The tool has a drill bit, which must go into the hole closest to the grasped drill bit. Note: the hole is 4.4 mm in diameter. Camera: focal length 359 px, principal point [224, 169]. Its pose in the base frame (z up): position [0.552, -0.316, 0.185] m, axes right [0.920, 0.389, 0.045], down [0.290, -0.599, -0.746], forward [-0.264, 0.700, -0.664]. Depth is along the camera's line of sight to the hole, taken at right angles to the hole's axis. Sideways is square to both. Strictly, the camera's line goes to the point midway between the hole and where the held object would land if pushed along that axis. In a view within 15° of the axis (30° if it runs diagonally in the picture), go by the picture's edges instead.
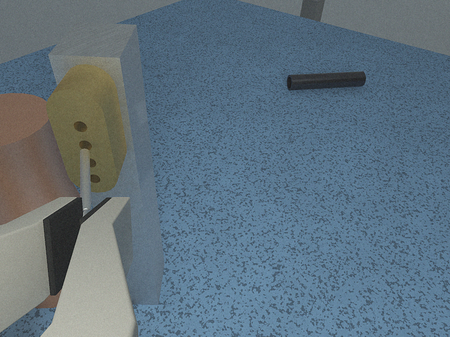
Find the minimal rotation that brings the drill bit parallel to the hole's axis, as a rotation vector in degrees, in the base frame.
[-4, -2, -16]

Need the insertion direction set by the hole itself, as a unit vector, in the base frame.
[-0.39, 0.92, 0.00]

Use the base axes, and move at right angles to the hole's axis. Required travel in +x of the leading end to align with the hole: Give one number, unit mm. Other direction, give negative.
-0.5

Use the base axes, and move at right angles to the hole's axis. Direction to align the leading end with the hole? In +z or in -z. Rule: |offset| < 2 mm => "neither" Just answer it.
neither

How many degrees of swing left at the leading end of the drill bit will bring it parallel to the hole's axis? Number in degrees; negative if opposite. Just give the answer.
-16

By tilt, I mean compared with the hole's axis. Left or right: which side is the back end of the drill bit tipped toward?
Right

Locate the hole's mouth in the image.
[85, 145]

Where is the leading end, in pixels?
[84, 151]

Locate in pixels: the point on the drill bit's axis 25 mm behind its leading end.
[85, 208]

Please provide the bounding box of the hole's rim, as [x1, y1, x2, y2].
[79, 140, 91, 150]

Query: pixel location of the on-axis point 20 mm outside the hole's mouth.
[66, 185]

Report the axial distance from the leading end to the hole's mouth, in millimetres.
3.0 mm

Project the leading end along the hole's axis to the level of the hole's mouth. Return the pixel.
[87, 145]

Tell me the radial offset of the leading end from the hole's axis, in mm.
0.6 mm

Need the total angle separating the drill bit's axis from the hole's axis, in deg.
17°
